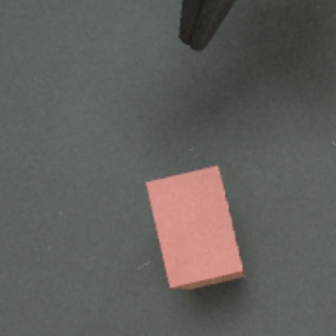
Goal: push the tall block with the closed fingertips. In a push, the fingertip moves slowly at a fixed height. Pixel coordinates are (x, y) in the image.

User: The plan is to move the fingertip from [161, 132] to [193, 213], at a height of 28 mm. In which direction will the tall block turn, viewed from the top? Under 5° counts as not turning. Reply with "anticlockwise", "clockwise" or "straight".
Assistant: straight
